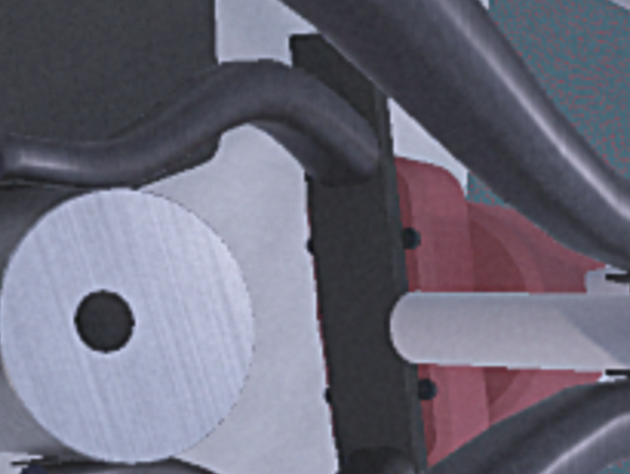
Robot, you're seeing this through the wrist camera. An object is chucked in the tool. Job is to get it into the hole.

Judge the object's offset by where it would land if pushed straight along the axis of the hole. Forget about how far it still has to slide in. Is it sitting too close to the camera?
Yes
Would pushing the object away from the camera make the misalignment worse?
No
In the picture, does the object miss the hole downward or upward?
It misses upward in the picture.
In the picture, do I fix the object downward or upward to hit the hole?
Fix it downward in the picture.
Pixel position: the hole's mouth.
[105, 321]
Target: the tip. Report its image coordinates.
[418, 327]
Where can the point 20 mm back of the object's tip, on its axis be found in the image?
[545, 331]
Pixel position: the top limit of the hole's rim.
[104, 289]
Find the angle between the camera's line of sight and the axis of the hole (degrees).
35.3 degrees
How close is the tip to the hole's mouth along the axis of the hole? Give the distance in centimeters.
6.00 cm
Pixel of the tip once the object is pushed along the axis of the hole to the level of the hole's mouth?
[91, 315]
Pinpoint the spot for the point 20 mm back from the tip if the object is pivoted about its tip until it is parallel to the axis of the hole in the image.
[549, 331]
